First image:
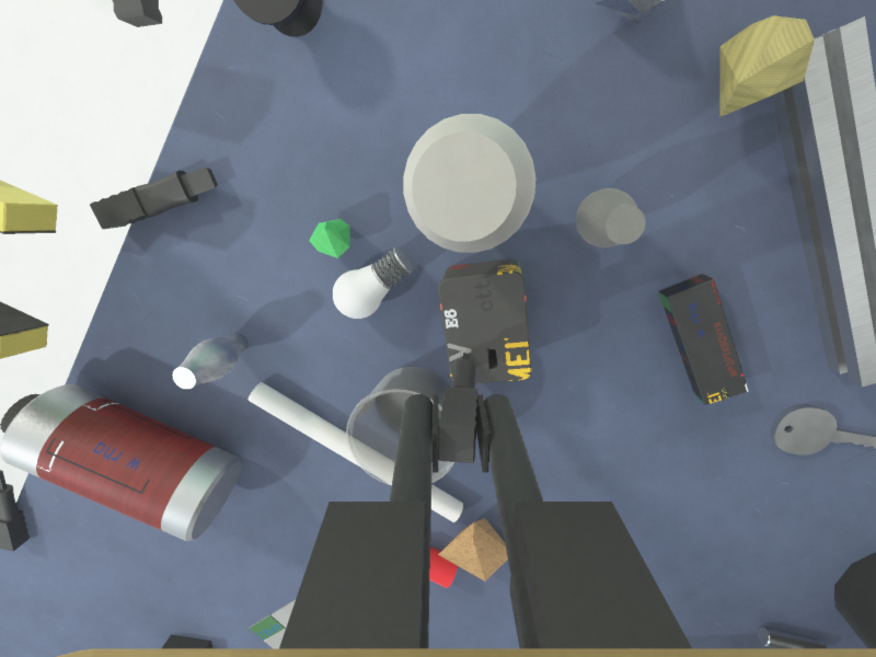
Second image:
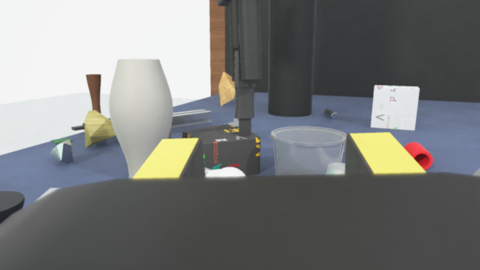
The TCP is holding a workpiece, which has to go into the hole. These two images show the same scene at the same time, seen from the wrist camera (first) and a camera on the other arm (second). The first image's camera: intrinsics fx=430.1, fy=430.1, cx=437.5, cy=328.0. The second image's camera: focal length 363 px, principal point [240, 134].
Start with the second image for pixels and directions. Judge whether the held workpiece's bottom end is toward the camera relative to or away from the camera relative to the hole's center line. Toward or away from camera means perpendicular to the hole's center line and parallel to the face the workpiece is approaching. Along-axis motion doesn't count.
toward
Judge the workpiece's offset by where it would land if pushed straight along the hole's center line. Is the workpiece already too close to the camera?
Yes
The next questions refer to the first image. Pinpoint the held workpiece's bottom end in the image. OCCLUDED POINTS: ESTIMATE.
[467, 362]
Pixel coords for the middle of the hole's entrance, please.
[492, 359]
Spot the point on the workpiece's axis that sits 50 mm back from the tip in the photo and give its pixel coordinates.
[459, 422]
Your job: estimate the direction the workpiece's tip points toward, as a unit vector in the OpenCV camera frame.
[0.12, -0.33, 0.94]
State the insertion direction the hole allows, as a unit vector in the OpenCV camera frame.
[0.11, -0.33, 0.94]
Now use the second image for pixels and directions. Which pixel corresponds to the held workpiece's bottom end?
[244, 135]
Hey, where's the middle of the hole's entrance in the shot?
[238, 133]
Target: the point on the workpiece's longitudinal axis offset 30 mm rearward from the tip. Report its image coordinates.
[244, 96]
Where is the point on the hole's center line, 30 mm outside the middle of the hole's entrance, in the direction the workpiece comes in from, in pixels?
[238, 95]
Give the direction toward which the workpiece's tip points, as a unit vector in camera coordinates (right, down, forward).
[-0.01, 0.97, 0.23]
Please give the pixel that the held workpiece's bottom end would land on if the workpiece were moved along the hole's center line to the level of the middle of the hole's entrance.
[244, 136]
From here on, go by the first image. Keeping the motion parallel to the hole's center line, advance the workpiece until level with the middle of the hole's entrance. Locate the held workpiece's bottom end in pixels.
[467, 361]
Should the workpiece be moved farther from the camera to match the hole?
No
